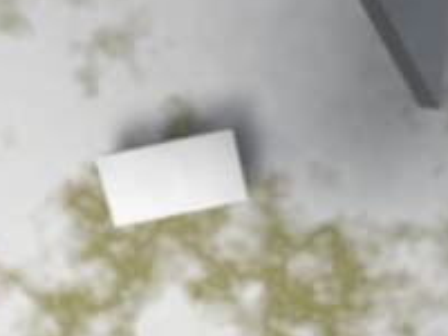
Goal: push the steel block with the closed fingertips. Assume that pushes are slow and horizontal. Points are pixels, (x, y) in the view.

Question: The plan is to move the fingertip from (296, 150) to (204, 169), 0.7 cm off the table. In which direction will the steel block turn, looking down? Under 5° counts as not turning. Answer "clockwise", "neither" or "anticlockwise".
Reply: neither
